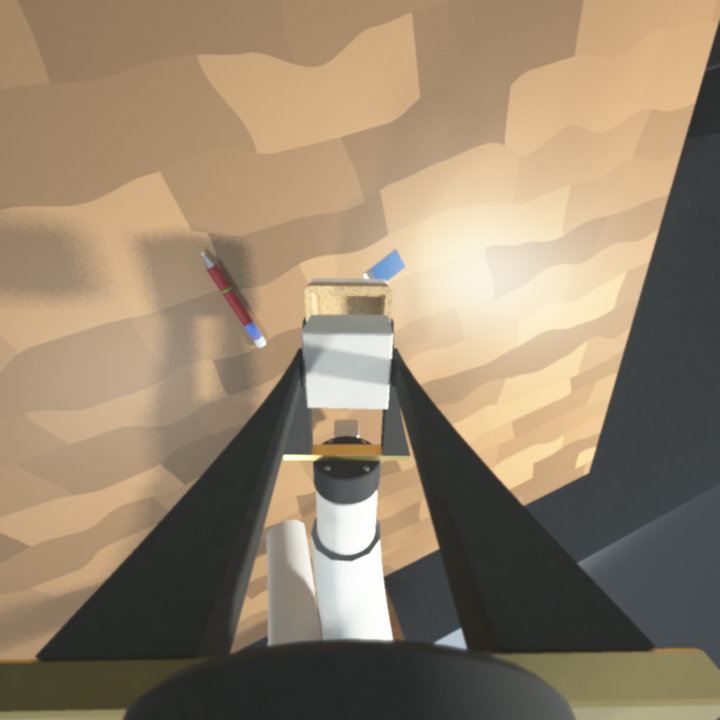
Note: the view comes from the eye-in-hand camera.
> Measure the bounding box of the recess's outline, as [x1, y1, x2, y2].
[315, 296, 382, 357]
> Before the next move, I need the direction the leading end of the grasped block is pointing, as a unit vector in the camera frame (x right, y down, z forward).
[0.04, -0.44, 0.90]
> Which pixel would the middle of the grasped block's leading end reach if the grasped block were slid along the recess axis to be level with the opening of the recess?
[349, 326]
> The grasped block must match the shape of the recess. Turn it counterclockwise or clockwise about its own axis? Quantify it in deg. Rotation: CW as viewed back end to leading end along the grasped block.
Clockwise, 0.8°
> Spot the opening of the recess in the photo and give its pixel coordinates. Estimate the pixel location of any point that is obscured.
[348, 328]
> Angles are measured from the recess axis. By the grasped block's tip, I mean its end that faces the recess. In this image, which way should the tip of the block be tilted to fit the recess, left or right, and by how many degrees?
Left, 2.9 degrees
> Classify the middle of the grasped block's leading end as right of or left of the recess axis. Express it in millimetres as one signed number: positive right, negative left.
+1
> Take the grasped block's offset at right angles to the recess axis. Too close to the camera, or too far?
Too close.
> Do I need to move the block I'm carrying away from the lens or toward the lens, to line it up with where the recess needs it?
I need to move it away from the lens.
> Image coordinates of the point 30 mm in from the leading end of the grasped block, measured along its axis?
[347, 373]
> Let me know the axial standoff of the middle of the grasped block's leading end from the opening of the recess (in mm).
40 mm
